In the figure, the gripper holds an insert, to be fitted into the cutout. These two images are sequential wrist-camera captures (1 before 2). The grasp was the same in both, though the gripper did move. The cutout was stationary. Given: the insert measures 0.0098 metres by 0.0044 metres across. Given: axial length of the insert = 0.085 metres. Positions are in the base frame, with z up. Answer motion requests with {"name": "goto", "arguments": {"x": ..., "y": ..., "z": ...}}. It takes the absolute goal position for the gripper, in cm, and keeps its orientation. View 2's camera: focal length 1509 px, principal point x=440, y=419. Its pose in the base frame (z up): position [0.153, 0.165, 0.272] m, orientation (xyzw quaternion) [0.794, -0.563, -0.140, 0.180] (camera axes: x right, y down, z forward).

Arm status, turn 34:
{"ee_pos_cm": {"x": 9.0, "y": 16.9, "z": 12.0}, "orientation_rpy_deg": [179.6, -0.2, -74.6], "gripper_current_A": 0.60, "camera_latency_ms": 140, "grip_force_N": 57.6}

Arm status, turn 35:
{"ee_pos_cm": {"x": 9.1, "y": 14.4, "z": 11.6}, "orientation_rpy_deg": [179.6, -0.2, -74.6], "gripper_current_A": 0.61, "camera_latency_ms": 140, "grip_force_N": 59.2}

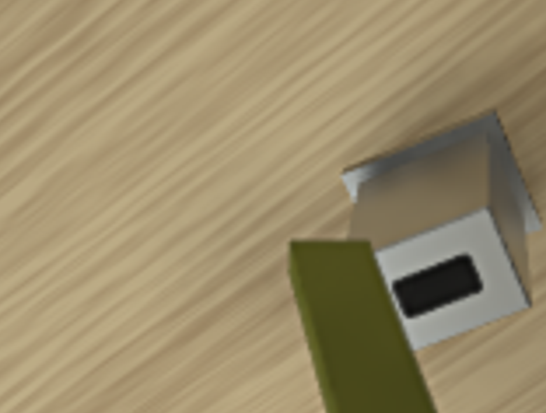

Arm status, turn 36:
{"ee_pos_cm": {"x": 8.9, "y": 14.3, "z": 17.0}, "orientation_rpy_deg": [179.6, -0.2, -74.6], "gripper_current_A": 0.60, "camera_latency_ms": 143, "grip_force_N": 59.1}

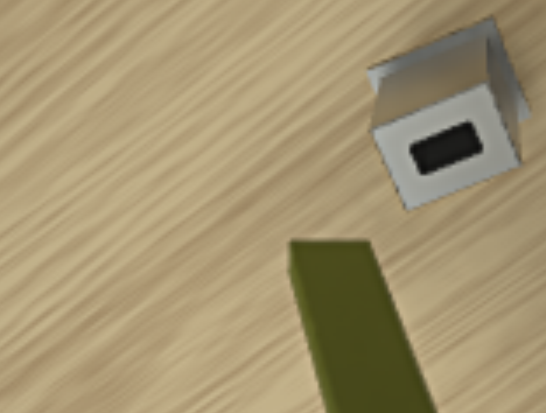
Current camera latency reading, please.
143 ms

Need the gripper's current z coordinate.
17.0

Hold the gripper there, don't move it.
{"name": "goto", "arguments": {"x": 8.9, "y": 14.3, "z": 17.0}}
